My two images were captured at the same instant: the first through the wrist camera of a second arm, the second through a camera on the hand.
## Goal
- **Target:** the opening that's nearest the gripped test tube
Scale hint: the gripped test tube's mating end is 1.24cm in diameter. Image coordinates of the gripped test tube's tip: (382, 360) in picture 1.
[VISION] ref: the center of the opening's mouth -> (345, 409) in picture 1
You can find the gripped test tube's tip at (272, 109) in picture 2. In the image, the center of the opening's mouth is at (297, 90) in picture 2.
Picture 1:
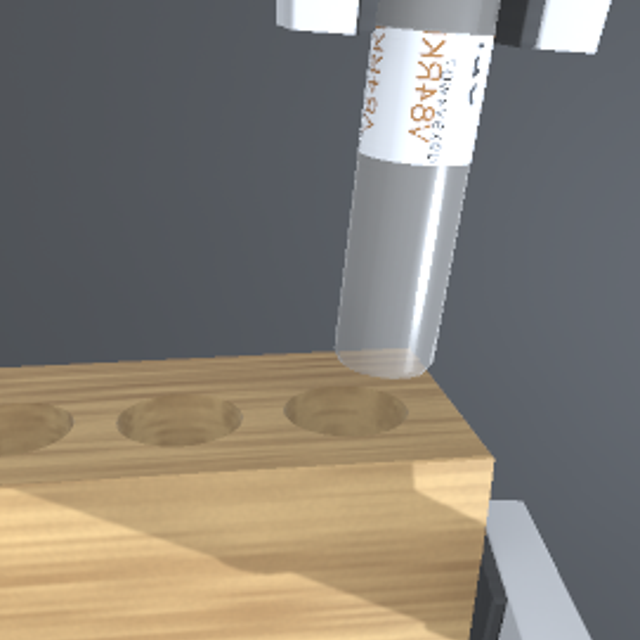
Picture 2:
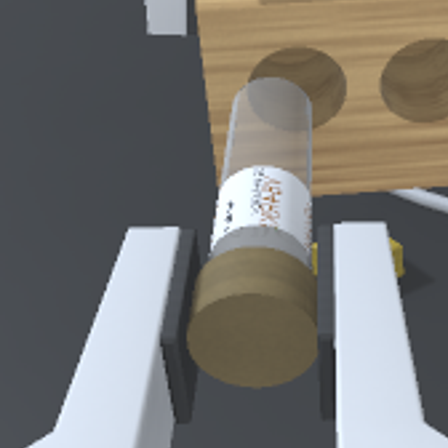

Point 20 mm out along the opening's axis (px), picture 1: (350, 255)
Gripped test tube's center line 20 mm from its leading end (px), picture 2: (266, 184)
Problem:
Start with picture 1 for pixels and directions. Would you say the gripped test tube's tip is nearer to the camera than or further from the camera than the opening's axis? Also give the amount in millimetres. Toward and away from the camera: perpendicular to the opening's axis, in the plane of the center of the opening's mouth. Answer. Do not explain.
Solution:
0.6 mm nearer
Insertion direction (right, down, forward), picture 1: [0.01, 0.88, 0.47]
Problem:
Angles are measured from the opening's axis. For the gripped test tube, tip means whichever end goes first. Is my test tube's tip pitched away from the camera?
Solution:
Yes.
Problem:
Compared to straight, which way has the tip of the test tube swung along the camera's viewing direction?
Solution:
Away from the camera
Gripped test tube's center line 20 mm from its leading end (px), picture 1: (407, 196)
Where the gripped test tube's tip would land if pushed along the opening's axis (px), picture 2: (270, 84)
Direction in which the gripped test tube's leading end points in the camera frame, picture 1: [-0.07, 0.86, 0.50]
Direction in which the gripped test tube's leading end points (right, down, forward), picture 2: [-0.01, -0.59, 0.80]
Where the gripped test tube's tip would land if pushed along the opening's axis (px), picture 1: (379, 412)
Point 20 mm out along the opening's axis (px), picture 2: (305, 165)
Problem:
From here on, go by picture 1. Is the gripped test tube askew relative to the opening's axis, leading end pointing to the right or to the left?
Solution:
Left
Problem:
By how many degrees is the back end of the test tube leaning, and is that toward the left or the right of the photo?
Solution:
5°, toward the right.
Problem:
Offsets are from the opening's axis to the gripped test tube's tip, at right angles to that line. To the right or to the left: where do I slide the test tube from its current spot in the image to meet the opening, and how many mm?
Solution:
To the left, 4.4 mm
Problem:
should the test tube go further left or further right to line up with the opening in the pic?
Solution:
further left
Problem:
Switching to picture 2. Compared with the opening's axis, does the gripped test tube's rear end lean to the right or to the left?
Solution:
Left
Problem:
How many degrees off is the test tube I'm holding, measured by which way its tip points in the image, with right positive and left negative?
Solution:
5°
